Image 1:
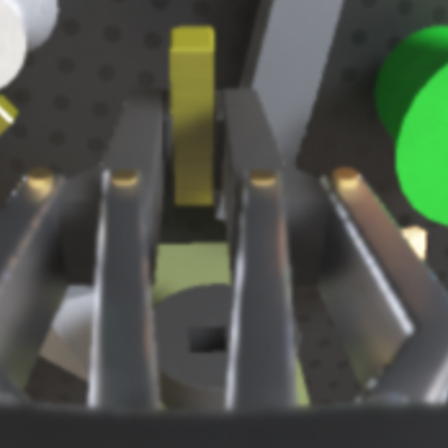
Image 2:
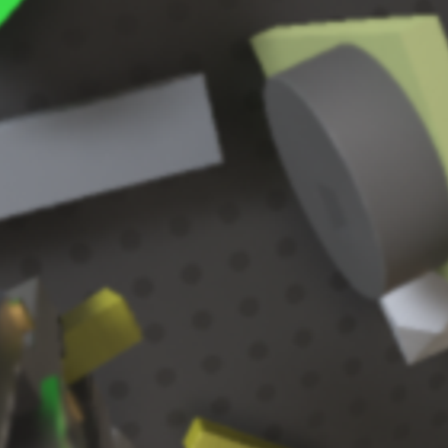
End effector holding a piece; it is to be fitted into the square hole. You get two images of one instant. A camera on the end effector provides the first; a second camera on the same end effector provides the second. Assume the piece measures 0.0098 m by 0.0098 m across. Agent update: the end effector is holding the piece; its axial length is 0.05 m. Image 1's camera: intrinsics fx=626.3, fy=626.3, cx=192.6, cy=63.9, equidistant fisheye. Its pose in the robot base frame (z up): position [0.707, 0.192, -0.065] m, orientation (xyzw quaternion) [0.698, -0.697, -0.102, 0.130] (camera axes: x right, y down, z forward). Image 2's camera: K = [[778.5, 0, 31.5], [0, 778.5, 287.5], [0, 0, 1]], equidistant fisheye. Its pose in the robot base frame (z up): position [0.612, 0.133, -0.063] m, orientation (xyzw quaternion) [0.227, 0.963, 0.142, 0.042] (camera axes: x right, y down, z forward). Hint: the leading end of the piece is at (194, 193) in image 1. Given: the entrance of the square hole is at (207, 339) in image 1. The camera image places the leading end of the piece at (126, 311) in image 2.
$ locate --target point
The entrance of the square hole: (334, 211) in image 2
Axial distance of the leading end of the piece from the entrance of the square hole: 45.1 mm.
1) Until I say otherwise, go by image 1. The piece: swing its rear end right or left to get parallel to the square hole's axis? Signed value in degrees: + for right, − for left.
0.4

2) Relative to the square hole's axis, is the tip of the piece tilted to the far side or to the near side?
far side

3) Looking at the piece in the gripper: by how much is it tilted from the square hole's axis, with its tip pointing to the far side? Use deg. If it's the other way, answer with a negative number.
15.1

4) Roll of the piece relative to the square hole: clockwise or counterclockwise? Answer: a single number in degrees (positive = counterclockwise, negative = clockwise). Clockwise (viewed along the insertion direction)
-2.2

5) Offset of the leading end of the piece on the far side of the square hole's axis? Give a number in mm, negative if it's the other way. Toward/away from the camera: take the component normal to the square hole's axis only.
10.6

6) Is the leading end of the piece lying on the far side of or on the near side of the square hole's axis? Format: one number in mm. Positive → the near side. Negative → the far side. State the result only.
-10.6
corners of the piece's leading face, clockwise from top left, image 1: (178, 182), (209, 182), (210, 204), (178, 204)
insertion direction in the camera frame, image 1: [0.00, 0.95, 0.32]
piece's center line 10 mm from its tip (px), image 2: (85, 337)
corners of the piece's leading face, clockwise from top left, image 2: (110, 290), (124, 298), (142, 334), (128, 323)
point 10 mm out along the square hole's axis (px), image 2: (289, 234)
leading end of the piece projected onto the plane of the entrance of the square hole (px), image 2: (322, 216)
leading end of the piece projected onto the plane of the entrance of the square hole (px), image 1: (193, 316)
